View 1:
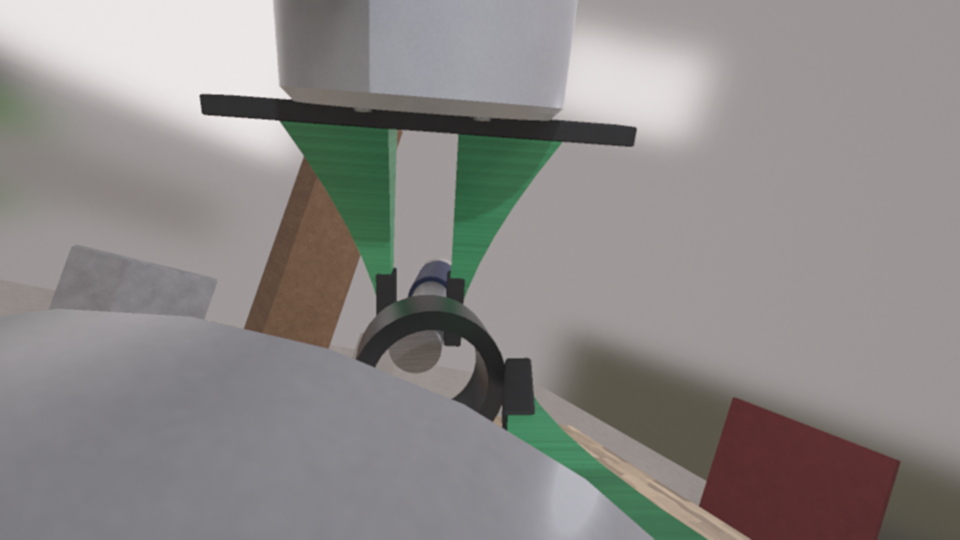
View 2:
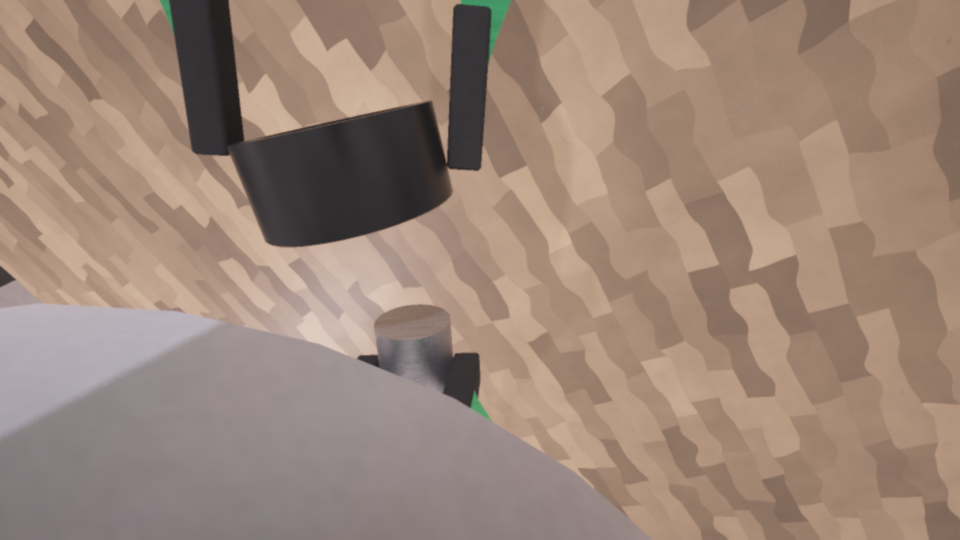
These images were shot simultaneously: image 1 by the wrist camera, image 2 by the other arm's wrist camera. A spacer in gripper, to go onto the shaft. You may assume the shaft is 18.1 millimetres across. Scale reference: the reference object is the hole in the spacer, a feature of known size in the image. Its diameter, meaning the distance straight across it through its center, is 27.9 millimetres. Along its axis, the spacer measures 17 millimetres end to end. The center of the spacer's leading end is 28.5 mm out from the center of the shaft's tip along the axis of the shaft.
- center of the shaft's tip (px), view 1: (415, 348)
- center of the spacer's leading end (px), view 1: (425, 360)
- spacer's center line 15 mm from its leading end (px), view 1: (430, 382)
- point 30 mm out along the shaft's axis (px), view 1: (402, 387)
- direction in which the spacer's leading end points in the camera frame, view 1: [-0.18, -0.17, 0.97]
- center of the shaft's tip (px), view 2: (412, 320)
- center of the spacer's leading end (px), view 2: (362, 212)
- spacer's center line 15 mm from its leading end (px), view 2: (338, 135)
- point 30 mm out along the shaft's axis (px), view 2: (399, 195)
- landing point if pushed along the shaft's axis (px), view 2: (379, 337)
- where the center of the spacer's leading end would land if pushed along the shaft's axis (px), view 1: (433, 327)
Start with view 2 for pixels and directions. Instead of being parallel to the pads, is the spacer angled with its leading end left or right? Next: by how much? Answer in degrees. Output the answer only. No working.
right, 15 degrees
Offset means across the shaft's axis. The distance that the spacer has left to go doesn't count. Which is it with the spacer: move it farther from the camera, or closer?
Move it farther from the camera, 5.8 mm.
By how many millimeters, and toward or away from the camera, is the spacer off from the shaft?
5.8 mm toward the camera.
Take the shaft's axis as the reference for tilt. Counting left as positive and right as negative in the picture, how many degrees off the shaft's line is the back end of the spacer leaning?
9°
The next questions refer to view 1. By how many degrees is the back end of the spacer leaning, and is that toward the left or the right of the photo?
9°, toward the right.
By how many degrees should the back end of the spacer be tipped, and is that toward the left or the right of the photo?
9°, toward the left.
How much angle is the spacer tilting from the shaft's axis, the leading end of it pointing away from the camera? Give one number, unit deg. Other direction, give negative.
+4
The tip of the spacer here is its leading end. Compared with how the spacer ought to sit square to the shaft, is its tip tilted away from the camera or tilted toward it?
Away from the camera
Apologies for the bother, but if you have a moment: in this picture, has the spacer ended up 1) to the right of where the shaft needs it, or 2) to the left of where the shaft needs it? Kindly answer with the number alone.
1
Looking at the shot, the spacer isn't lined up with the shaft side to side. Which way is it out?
Right
